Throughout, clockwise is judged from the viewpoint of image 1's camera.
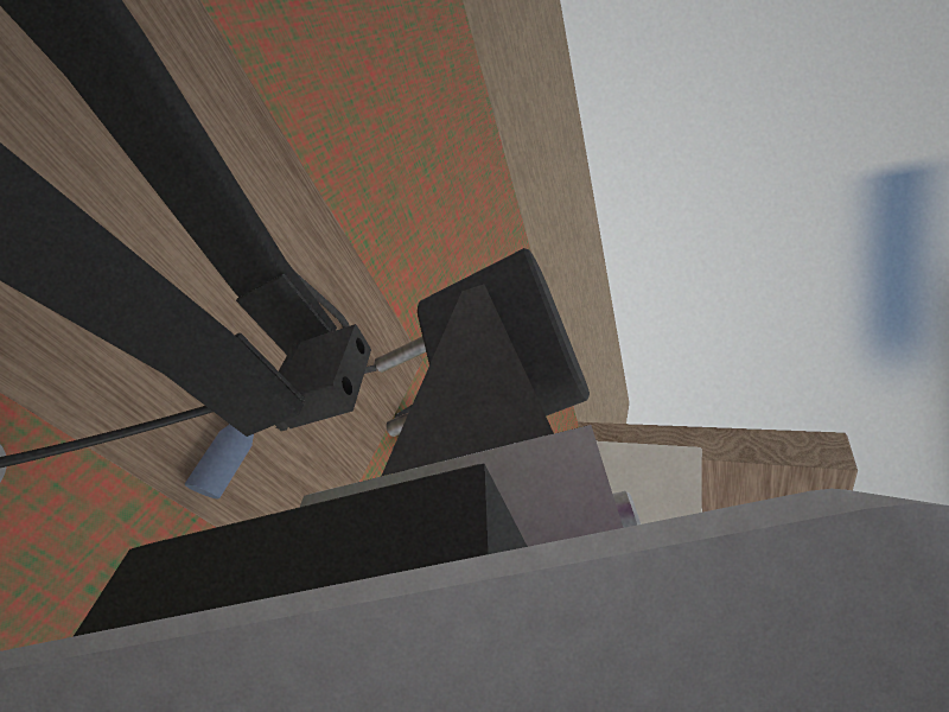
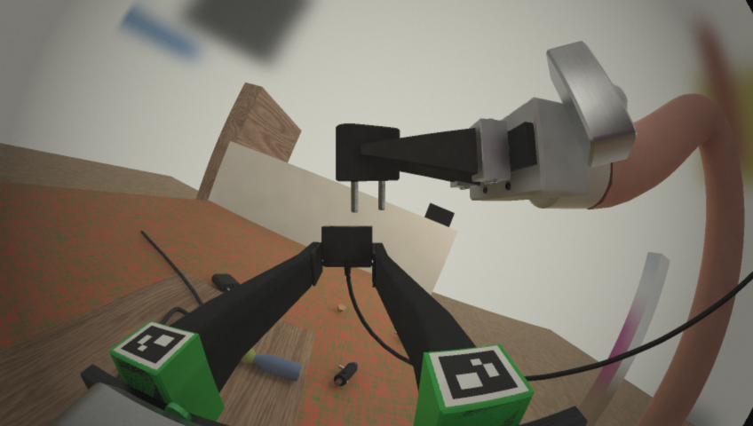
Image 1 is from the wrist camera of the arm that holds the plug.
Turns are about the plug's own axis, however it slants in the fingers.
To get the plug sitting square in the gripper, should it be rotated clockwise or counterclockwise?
clockwise
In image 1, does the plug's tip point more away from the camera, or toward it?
away
